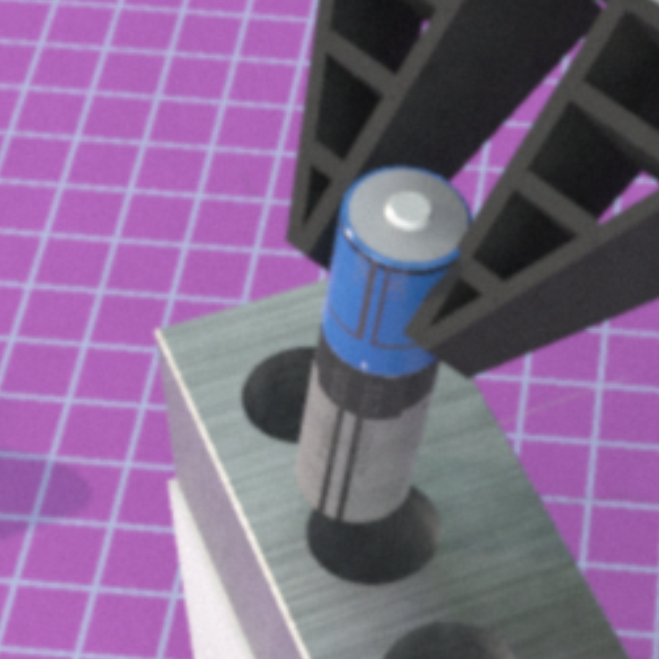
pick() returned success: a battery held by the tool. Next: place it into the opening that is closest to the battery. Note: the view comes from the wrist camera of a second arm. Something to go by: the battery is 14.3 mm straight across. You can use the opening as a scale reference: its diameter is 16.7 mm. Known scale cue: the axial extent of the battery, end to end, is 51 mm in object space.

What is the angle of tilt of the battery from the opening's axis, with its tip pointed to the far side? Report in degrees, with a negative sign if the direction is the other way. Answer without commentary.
5
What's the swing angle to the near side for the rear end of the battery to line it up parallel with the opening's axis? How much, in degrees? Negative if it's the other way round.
-5
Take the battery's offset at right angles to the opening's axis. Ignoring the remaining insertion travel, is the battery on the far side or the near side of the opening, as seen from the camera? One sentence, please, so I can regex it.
It is on the far side.
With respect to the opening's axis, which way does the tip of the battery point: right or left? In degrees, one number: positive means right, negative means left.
-9
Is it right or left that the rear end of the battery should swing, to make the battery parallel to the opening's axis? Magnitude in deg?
9 degrees left
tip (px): (352, 475)
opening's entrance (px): (374, 530)
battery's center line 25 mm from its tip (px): (378, 354)
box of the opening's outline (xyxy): [305, 477, 442, 585]
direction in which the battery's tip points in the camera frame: [-0.18, 0.61, 0.77]
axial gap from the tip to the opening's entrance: 4.0 mm
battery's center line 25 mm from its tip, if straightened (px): (344, 338)
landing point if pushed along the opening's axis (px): (354, 495)
